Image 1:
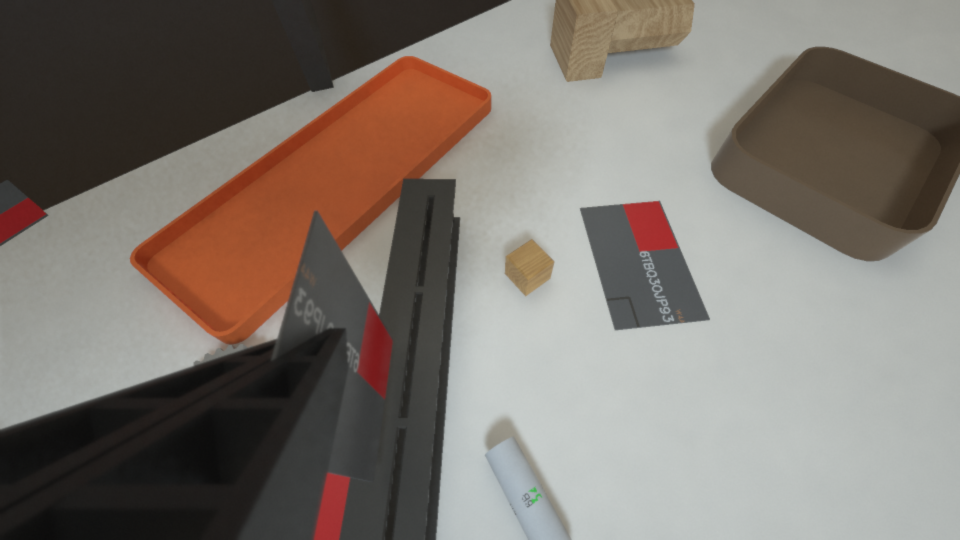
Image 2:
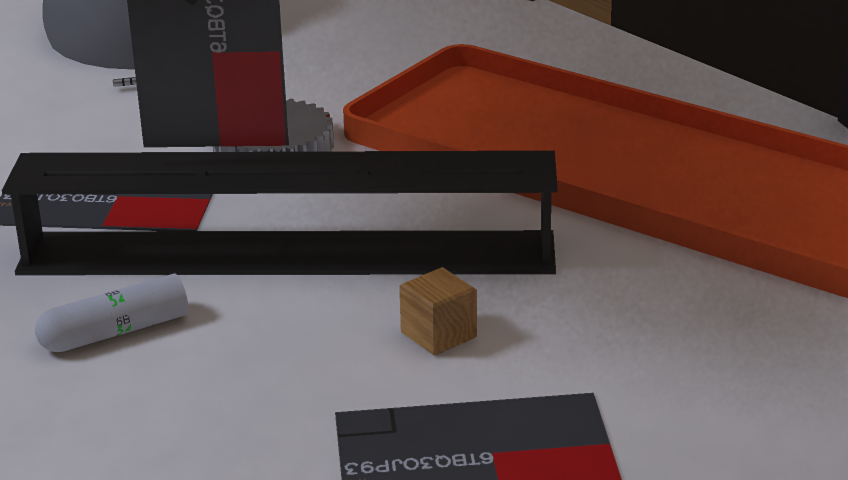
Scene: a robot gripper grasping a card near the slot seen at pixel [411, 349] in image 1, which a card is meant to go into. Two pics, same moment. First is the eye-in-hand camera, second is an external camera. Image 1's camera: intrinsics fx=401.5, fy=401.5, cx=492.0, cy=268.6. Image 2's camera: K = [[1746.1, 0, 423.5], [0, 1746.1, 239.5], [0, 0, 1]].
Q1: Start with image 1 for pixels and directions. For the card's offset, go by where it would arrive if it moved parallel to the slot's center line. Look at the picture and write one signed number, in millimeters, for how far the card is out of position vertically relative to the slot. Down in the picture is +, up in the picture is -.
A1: +24.8 mm
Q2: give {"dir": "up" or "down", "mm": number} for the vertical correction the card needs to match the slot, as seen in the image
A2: {"dir": "up", "mm": 24.8}
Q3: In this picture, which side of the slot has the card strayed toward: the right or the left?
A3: It has strayed toward the left.
